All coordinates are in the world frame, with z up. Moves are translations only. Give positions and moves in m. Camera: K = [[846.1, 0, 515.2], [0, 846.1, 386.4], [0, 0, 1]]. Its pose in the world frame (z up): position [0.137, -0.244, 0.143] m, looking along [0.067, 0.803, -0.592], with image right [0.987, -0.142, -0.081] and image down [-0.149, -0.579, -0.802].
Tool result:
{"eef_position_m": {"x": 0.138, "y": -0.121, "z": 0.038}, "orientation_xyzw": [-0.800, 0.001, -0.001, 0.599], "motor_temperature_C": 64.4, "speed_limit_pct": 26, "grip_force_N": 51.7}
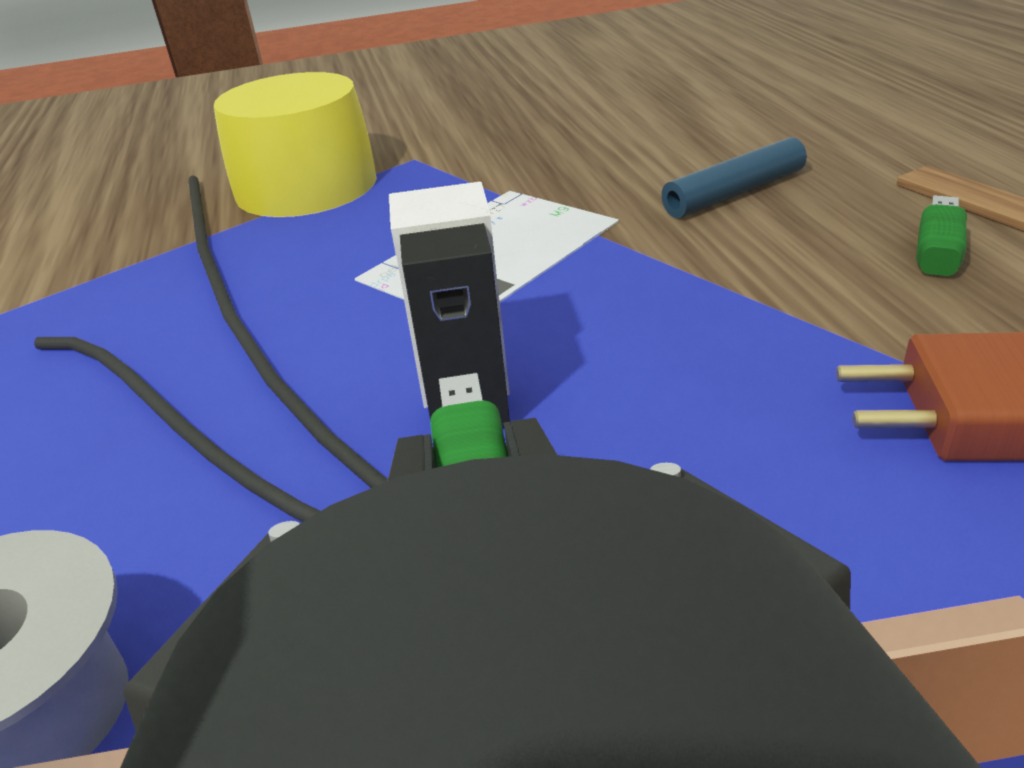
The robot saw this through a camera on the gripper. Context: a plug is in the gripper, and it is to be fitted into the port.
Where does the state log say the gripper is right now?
{"x": 0.138, "y": -0.121, "z": 0.038}
